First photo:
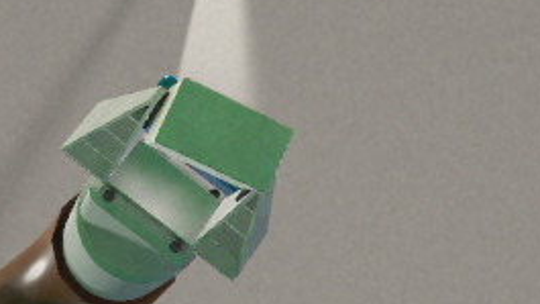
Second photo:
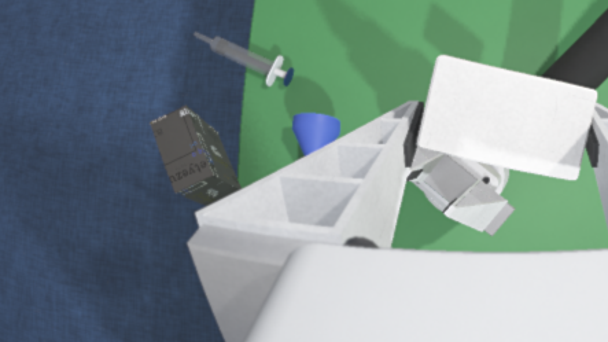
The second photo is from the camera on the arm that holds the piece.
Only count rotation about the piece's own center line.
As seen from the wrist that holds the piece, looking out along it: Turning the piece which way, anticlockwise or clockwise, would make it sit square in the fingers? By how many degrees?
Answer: 13° anticlockwise
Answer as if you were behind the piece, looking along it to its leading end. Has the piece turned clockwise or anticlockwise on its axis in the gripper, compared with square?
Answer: clockwise
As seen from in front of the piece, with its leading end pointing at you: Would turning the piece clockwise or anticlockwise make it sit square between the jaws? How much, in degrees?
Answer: 13° clockwise
